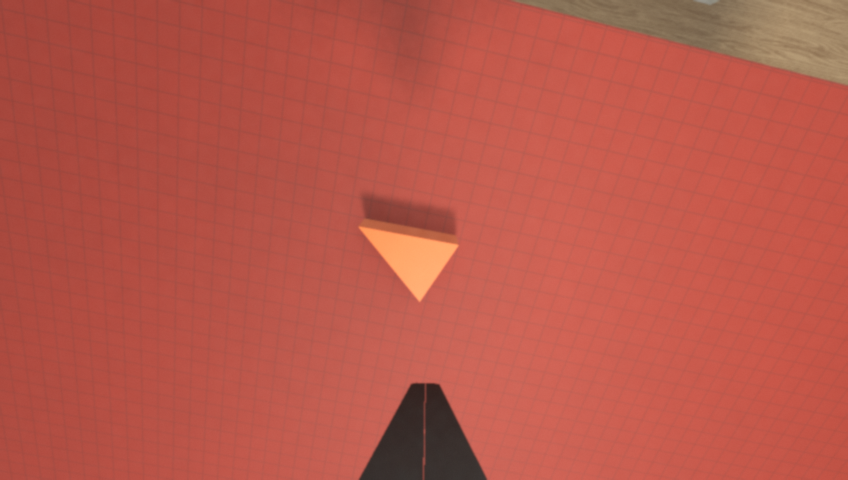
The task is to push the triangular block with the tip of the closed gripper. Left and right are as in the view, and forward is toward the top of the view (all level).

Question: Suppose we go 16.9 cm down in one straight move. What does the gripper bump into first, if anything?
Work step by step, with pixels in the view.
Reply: Path of the gripper's tip: (425, 387) to (427, 253)
Height above the table: 15.8 cm to -1.1 cm
After 13.2 cm, a finger hits the triangular block at (432, 266).
Answer: The triangular block
